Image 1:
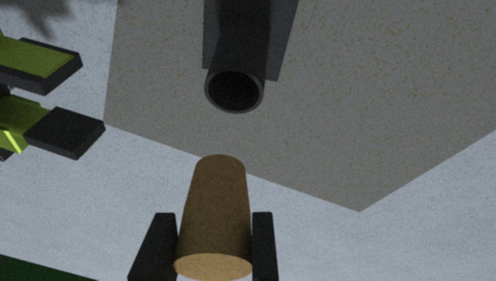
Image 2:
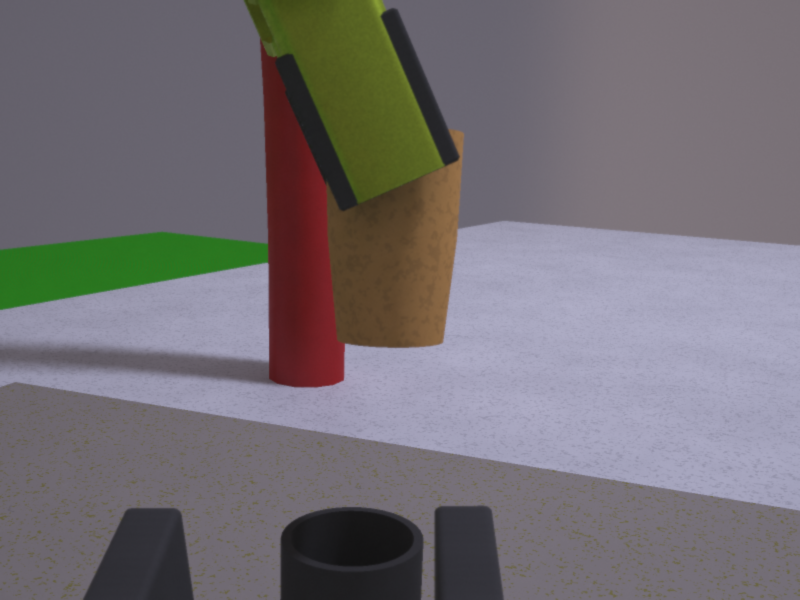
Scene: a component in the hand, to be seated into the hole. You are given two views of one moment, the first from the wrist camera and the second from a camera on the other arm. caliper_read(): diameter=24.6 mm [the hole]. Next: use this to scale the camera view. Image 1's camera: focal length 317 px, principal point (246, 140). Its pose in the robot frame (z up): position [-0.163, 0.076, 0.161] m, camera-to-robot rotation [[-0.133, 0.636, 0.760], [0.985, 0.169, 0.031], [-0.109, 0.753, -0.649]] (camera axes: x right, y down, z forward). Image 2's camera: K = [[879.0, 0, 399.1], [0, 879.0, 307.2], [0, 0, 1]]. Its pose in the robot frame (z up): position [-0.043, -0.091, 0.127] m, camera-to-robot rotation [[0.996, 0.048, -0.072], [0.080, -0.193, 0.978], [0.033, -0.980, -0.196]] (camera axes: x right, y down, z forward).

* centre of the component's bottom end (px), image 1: (220, 169)
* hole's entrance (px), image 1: (233, 92)
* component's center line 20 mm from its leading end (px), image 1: (217, 214)
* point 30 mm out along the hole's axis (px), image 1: (223, 140)
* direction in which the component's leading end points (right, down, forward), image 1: [0.00, -0.75, 0.66]
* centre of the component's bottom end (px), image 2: (390, 340)
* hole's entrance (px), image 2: (352, 536)
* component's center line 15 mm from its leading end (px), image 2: (391, 261)
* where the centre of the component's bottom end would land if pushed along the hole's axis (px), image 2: (384, 537)
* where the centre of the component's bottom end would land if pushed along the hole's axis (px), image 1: (233, 102)
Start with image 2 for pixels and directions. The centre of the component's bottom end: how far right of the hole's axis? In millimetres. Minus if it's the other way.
6.3
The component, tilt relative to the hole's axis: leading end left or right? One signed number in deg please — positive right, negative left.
0
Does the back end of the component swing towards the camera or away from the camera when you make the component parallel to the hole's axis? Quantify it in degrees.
towards, 6 deg
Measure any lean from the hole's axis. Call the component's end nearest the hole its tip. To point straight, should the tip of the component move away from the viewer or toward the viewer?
away
